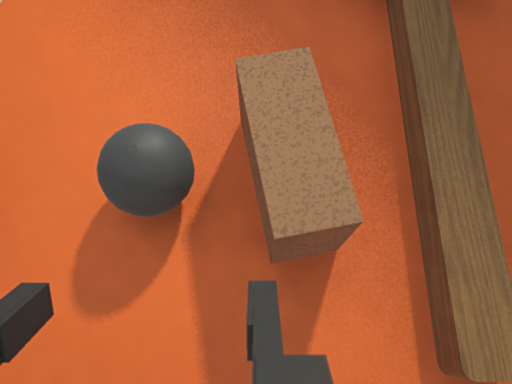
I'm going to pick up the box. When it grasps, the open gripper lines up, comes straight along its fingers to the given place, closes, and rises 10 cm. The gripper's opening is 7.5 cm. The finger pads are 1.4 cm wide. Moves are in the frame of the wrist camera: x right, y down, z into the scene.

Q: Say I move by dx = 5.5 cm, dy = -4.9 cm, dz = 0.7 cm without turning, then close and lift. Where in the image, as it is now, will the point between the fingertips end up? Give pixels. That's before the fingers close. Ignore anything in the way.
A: (293, 168)

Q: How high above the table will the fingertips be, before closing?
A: 5.3 cm

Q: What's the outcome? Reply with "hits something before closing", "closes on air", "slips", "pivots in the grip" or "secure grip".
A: secure grip
